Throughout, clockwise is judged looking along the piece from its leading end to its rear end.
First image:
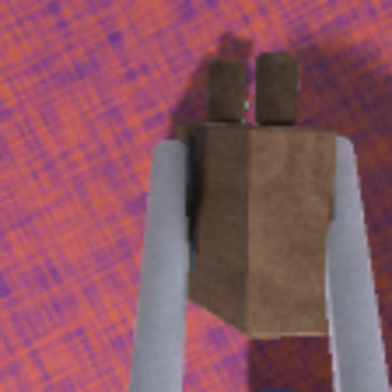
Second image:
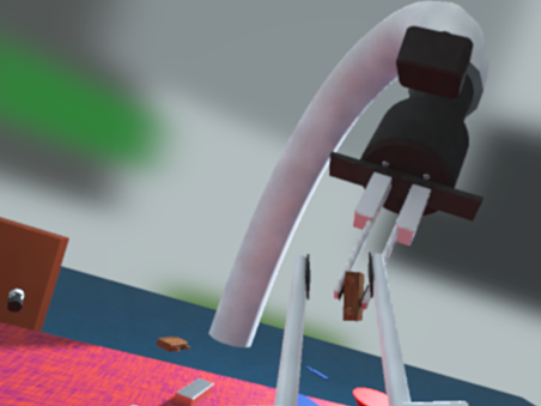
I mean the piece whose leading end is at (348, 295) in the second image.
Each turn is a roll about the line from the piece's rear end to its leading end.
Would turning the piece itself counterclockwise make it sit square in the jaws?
no
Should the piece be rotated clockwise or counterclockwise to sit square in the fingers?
clockwise
